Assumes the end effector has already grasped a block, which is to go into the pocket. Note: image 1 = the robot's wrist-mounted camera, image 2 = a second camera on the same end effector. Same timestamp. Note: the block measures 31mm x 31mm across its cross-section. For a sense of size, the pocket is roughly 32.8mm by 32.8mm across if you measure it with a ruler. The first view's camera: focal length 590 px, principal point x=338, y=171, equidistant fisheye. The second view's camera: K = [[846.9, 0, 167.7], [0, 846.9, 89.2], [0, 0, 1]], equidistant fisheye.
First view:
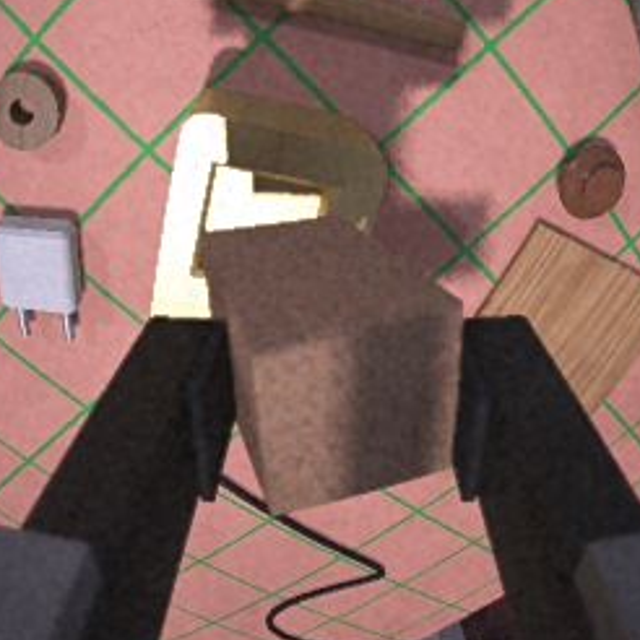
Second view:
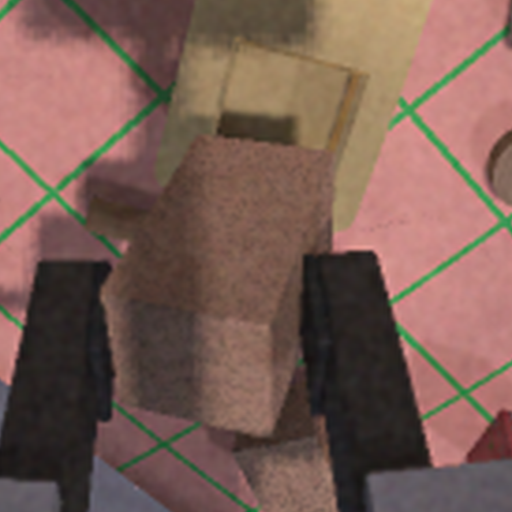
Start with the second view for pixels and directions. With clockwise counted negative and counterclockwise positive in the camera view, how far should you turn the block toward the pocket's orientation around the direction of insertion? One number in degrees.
-15°

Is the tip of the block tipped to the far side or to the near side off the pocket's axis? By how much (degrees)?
Near side, 9 degrees

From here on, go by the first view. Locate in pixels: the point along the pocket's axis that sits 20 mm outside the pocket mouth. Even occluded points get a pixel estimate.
x=262, y=267

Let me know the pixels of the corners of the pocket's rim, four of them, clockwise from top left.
x=216, y=168, x=332, y=193, x=304, y=292, x=196, y=272

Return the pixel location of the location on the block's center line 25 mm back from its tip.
x=307, y=334

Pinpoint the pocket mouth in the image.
x=262, y=234

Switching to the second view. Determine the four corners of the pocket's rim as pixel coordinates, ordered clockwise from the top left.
x=239, y=45, x=361, y=78, x=324, y=185, x=210, y=155

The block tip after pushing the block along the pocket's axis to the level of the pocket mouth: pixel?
x=272, y=130

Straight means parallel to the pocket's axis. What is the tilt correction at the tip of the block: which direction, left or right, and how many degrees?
Left, 12°

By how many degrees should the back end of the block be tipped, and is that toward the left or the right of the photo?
12°, toward the right.

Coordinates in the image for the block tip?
x=267, y=198

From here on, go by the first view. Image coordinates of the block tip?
x=275, y=287

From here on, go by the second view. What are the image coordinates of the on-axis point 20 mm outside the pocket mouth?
x=282, y=151

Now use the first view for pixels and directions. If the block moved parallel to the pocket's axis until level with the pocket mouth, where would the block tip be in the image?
x=272, y=221

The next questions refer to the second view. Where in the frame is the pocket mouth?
x=284, y=118

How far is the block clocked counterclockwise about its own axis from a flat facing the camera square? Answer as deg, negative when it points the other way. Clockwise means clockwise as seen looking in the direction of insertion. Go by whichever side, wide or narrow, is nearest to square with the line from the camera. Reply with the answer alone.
20

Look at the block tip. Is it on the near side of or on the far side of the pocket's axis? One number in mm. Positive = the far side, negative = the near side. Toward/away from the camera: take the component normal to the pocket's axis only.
3.8

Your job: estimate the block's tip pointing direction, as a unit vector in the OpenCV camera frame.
[0.35, -0.48, 0.80]

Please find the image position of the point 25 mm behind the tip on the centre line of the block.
x=235, y=268

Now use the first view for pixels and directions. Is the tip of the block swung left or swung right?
It's swung left.

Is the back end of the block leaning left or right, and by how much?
Right, 13°
